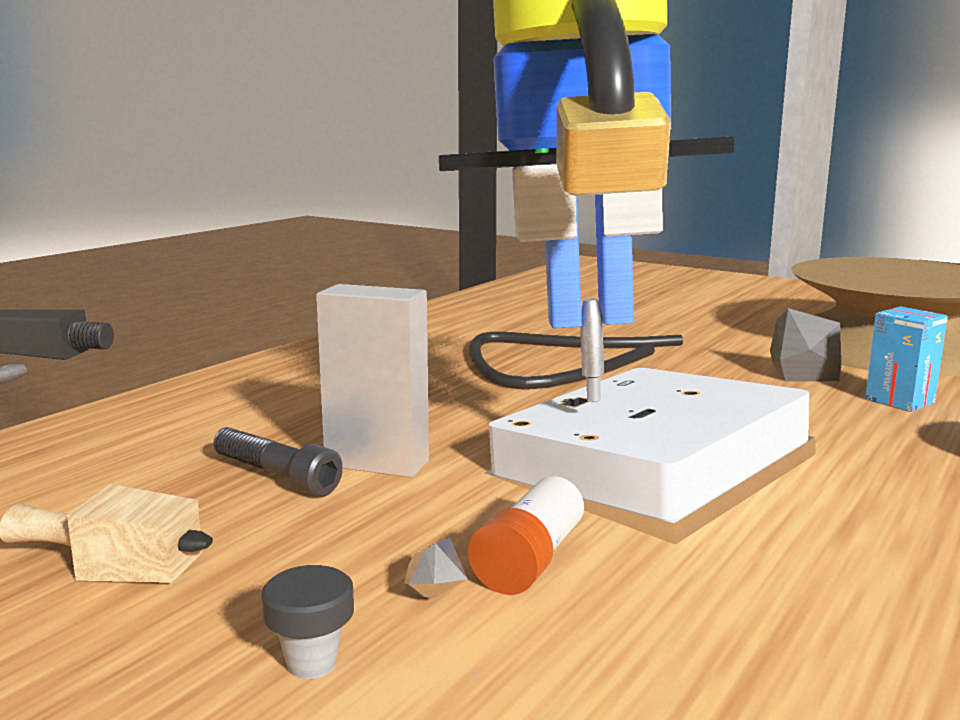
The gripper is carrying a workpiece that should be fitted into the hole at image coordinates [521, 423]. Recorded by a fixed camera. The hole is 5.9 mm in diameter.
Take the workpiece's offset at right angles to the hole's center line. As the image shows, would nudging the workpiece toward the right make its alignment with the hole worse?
Yes

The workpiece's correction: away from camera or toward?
Toward the camera.

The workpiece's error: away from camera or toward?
Away from the camera.

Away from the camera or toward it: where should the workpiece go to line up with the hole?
Toward it
